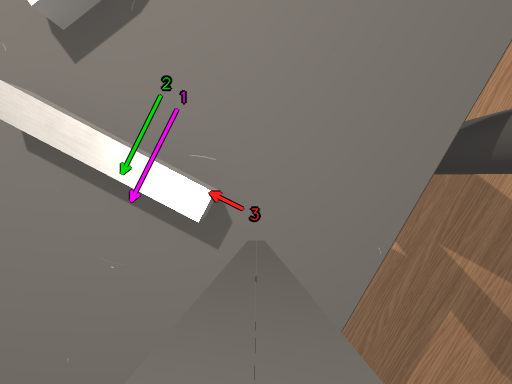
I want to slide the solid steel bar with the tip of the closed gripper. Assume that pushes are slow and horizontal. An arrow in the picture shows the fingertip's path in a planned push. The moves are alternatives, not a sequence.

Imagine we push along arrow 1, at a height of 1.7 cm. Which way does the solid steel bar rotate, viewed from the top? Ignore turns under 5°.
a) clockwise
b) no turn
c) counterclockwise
a

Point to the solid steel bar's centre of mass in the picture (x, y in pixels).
[110, 153]

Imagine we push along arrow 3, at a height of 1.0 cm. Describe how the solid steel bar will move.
It slides along with almost no turn.
